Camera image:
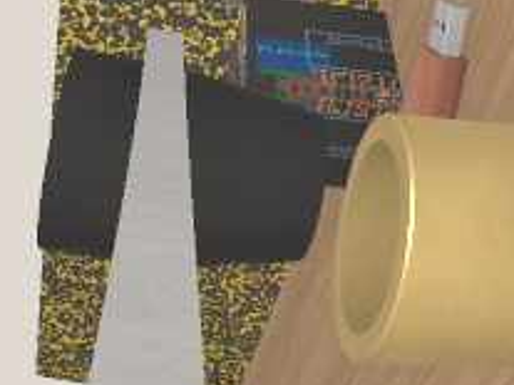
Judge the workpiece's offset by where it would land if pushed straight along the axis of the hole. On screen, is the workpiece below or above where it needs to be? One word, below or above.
above
